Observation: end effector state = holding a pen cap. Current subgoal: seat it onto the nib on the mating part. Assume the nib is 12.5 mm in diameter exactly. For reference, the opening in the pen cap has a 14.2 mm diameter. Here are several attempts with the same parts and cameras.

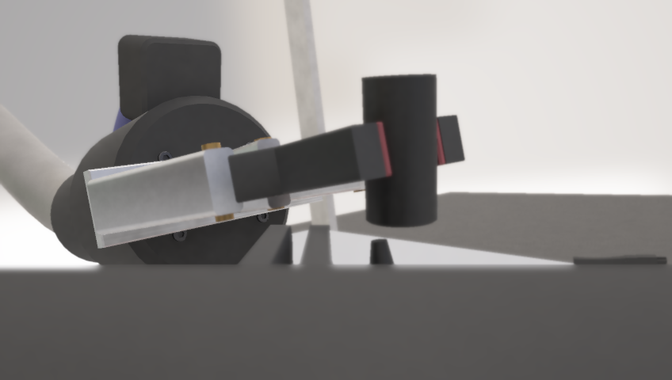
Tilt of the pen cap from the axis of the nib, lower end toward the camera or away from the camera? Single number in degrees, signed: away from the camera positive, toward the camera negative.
4
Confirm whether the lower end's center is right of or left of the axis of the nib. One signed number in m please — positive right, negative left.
0.0057
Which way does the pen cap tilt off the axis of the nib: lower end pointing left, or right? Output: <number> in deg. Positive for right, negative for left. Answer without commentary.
-5
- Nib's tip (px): [378, 240]
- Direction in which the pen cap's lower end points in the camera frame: [0.04, 0.98, 0.17]
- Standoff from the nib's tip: 0.0035 m

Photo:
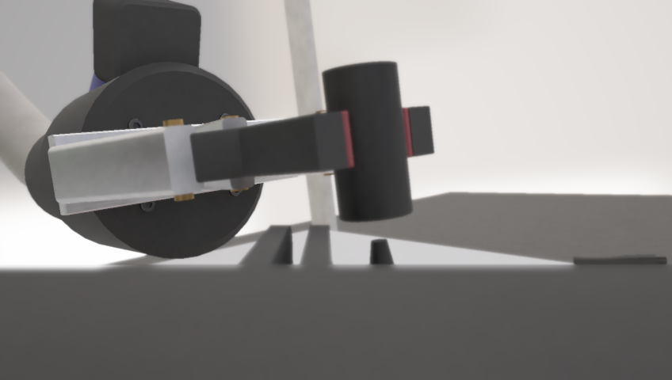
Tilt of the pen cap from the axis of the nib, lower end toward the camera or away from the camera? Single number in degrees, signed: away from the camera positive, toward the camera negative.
0
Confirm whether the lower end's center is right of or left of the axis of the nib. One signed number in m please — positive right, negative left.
0.0000
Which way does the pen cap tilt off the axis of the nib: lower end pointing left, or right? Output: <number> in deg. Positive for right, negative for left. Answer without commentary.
0
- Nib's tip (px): [378, 240]
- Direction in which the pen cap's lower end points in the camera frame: [0.12, 0.99, 0.09]
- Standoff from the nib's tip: 0.0058 m

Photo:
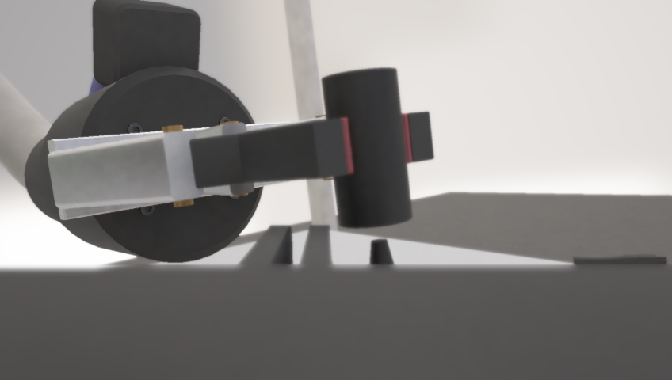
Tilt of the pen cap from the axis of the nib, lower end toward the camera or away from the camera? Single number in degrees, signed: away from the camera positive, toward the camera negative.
0
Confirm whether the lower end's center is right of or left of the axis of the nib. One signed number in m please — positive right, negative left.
-0.0002
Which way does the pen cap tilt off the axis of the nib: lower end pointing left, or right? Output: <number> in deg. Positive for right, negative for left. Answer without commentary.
0
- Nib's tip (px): [378, 240]
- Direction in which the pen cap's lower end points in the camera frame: [0.12, 0.99, 0.09]
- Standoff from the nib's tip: 0.0044 m

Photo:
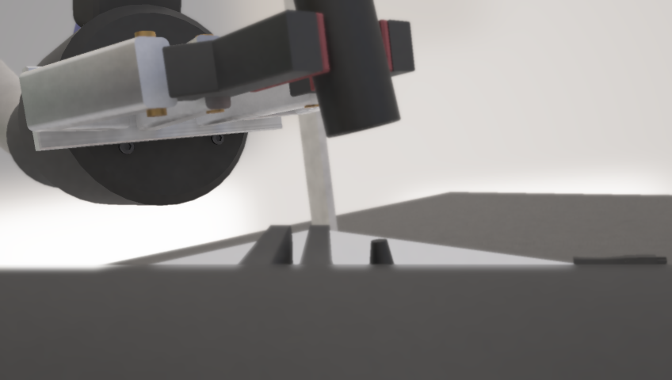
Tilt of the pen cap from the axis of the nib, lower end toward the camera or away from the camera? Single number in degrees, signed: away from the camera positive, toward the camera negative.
-1
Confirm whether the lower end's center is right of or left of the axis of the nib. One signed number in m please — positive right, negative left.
-0.0005
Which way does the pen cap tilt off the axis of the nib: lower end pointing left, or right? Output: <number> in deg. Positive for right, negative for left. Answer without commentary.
7
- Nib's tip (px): [378, 240]
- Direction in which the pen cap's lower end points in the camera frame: [0.24, 0.97, 0.07]
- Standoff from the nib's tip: 0.0255 m

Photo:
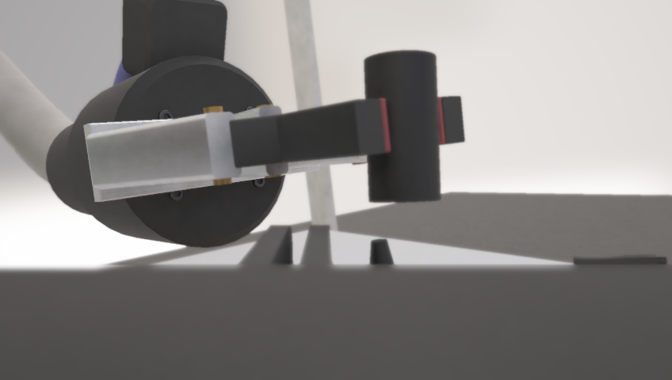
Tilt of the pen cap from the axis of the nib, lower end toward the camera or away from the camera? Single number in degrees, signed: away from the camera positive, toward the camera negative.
-5
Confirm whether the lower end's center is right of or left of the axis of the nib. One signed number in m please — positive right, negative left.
0.0069
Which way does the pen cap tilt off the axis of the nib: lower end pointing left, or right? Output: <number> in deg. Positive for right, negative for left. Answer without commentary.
-4
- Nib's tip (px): [378, 240]
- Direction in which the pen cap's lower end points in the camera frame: [0.04, 1.00, 0.01]
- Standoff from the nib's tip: 0.0078 m

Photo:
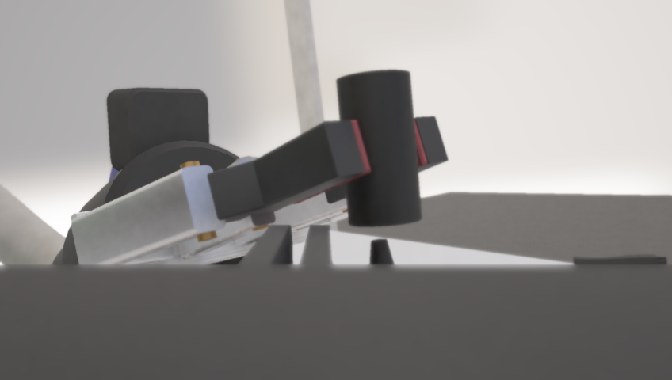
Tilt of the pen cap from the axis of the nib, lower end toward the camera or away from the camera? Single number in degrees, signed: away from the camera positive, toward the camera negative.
-3
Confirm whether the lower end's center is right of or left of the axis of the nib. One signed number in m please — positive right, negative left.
0.0019
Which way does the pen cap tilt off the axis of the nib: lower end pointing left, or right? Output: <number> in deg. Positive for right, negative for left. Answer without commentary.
-2
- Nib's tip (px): [378, 240]
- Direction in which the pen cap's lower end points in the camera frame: [0.09, 1.00, 0.04]
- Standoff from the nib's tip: 0.0038 m

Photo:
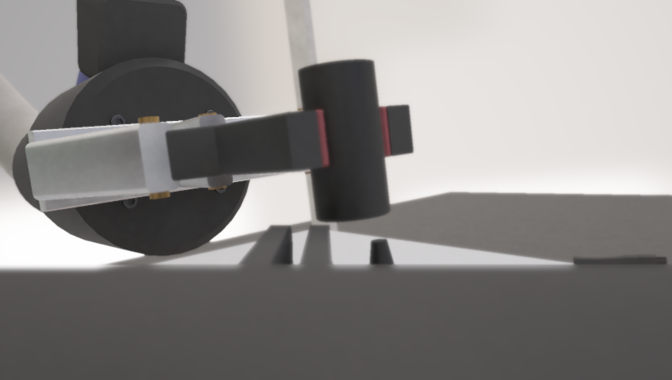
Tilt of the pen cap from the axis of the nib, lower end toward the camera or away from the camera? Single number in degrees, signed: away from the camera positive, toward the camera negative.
0
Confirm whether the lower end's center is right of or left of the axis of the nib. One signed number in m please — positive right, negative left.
-0.0051
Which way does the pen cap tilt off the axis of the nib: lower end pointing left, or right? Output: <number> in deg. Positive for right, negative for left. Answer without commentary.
0
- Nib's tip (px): [378, 240]
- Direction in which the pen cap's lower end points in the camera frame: [0.12, 0.99, 0.09]
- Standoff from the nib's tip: 0.0066 m

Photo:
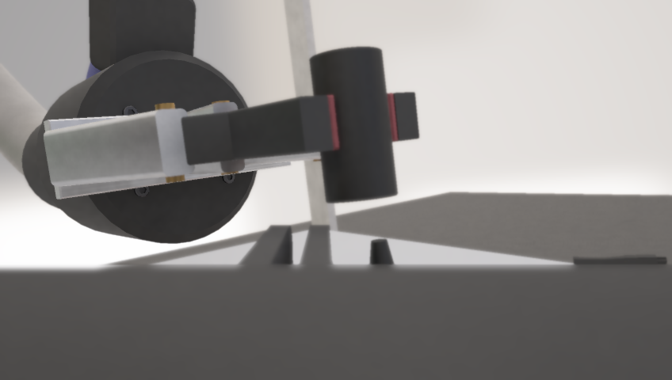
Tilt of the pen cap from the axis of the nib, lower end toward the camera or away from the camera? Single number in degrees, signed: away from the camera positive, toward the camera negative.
-3
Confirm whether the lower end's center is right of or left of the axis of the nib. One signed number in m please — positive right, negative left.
-0.0028
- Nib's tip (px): [378, 240]
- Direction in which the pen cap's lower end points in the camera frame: [0.12, 0.99, 0.04]
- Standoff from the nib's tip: 0.0096 m
